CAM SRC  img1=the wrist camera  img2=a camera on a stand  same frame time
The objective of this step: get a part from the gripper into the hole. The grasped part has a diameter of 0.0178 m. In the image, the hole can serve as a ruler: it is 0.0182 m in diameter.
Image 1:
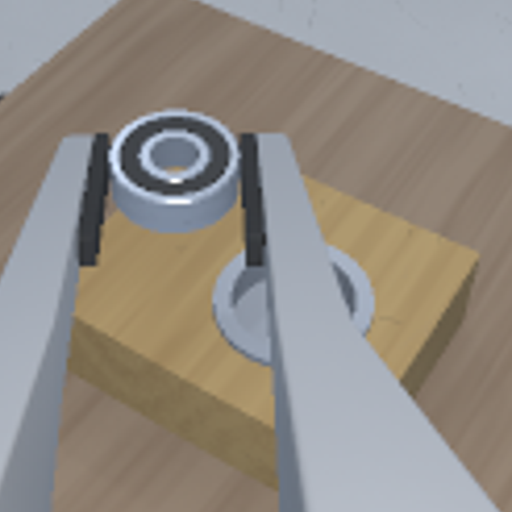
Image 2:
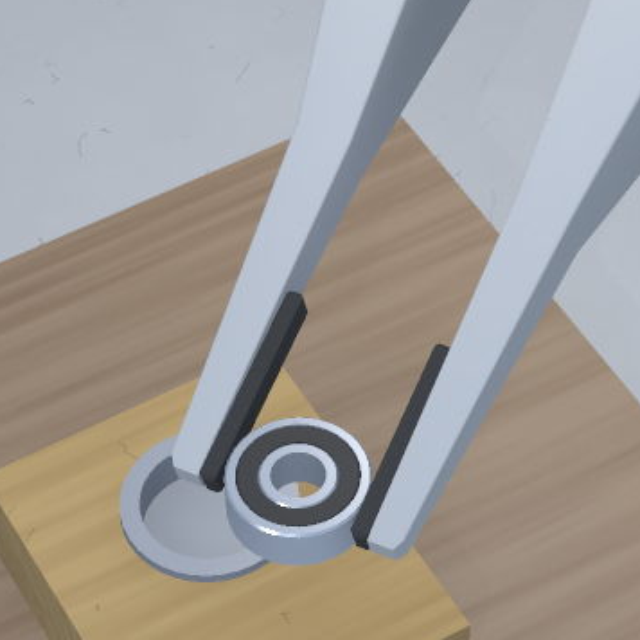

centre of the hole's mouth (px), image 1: [293, 298]
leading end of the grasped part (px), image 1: [175, 184]
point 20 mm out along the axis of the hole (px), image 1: [300, 208]
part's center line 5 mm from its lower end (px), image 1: [174, 159]
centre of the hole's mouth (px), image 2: [209, 500]
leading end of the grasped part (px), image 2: [299, 504]
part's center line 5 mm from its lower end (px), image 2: [298, 480]
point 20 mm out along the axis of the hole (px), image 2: [201, 405]
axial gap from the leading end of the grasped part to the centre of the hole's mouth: 17.6 mm
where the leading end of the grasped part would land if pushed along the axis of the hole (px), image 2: [302, 586]
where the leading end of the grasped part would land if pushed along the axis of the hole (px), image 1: [178, 264]
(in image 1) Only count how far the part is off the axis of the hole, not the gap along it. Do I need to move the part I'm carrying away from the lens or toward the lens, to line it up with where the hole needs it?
I need to move it toward the lens.
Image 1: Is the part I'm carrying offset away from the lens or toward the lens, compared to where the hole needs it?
It's offset away from the lens.
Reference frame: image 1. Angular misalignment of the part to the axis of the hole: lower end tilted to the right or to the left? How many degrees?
0 degrees
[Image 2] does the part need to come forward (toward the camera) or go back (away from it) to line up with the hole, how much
back, 14.2 mm
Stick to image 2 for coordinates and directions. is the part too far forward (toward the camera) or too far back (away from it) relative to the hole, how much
too far forward, 14.2 mm
